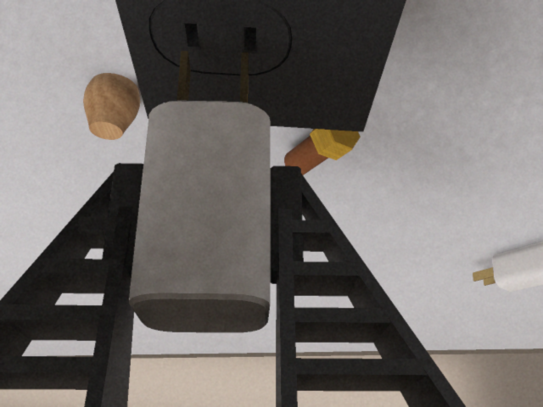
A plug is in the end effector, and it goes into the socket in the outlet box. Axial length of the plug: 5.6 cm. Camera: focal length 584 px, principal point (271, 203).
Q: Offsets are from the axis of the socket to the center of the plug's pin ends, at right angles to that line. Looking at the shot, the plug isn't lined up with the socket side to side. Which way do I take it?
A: Right
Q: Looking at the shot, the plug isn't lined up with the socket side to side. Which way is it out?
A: Left
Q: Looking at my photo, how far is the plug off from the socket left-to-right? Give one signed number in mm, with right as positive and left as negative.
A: -1 mm
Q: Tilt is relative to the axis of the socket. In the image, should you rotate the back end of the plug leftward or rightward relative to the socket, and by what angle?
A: Leftward, 2.9°
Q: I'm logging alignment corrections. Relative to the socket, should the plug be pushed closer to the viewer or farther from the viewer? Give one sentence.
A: It should be pushed closer to the viewer.
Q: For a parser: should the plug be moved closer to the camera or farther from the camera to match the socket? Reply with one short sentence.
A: It should be moved closer to the camera.
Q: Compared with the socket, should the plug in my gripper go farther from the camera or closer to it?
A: It should go closer to the camera.
